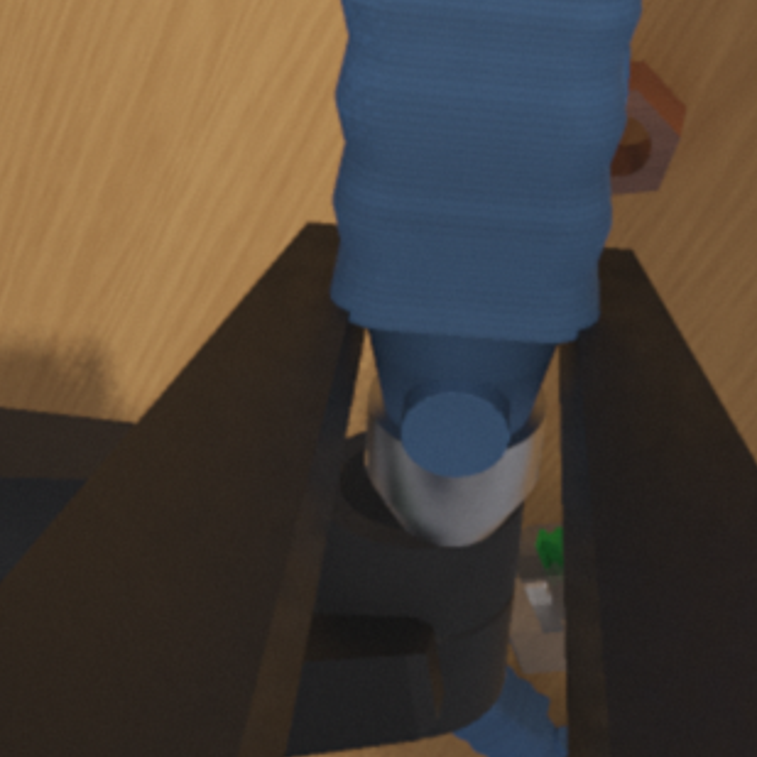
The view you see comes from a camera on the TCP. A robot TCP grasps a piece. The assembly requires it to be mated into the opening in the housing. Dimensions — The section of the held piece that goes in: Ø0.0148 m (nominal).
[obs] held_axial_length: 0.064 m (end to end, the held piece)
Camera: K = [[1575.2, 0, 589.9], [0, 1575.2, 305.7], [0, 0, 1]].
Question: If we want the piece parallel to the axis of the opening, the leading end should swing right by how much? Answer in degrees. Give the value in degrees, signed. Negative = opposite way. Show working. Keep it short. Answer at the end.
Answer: Leading end at x=448, y=510
30 mm back along its center line: x=472, y=217
If it were straight, that would be at x=474, y=198
The difference has a component of 0.9 px left
At about 12.96 px/mm, that's 0.9 / 12.96 = 0.1 mm
Its back end leans asin(0.1 / 30) = 0° that way
=> 0
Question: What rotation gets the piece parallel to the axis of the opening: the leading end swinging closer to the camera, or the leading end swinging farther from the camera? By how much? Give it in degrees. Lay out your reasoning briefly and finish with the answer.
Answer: Leading end at x=448, y=510
30 mm back along its center line: x=472, y=217
If it were straight, that would be at x=474, y=198
The difference has a component of 17.3 px closer to the camera
At about 5.51 px/mm, that's 17.3 / 5.51 = 3.1 mm
Its back end leans asin(3.1 / 30) = 6° that way, so its leading end points farther from the camera
=> Closer, 6°
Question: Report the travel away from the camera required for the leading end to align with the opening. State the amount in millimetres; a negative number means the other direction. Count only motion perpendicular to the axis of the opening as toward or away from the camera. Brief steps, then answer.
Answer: Leading end at x=448, y=510, opening at x=419, y=482
Gap along the axis ≈ 5.5 mm
Pushed straight in, it lands at x=444, y=560
Its miss has a component of 75.6 px closer to the camera
Scale that way ≈ 6.53 px/mm
Offset = 75.6 / 6.53 = 11.6 mm
=> 11.6
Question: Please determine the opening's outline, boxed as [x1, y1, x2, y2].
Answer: [339, 438, 498, 531]
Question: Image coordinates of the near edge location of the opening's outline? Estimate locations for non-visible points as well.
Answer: x=415, y=530
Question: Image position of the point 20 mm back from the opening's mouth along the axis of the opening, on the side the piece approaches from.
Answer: x=432, y=298
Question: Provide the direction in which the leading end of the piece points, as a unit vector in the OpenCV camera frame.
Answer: [-0.11, 0.82, 0.56]
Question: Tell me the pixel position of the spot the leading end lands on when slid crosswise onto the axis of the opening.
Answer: x=422, y=434
